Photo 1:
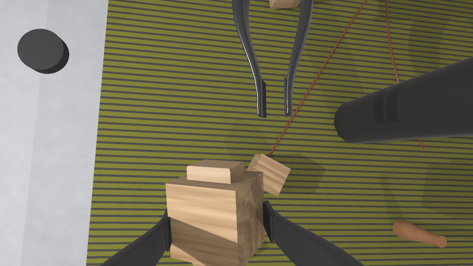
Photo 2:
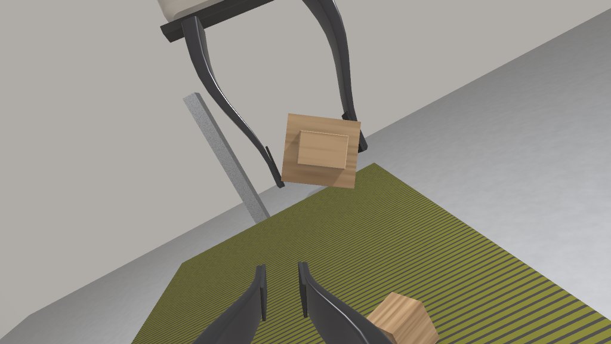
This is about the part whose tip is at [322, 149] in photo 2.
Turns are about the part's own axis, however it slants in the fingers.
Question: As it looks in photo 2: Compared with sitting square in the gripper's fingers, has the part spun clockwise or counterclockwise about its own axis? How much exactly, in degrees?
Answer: Clockwise, 30.1°
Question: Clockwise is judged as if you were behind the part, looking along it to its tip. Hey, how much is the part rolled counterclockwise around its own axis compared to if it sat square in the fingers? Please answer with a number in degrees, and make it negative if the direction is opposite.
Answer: 30.1
